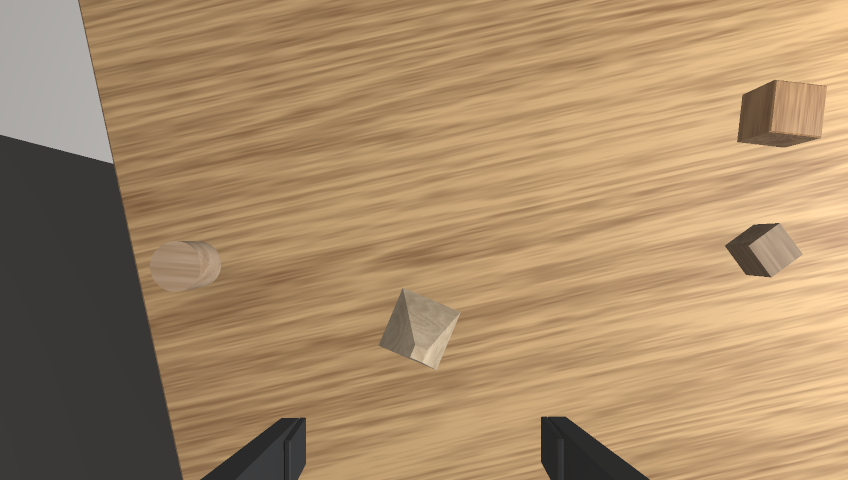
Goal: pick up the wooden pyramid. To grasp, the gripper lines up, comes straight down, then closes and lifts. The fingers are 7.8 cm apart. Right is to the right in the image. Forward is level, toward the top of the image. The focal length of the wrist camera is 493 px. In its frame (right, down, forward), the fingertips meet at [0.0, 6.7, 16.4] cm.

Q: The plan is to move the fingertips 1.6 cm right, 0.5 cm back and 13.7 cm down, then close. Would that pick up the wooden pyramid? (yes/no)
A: yes

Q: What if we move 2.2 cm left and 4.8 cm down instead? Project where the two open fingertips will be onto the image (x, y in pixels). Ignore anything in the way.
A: [282, 395] and [463, 394]

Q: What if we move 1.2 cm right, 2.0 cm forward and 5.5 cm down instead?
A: [363, 345] and [538, 345]

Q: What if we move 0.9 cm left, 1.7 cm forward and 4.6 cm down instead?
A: [310, 357] and [493, 357]

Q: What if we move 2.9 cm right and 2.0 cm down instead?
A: [396, 418] and [605, 417]

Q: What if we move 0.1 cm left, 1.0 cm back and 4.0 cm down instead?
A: [326, 425] and [514, 424]

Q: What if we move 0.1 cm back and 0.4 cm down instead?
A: [309, 438] and [538, 437]
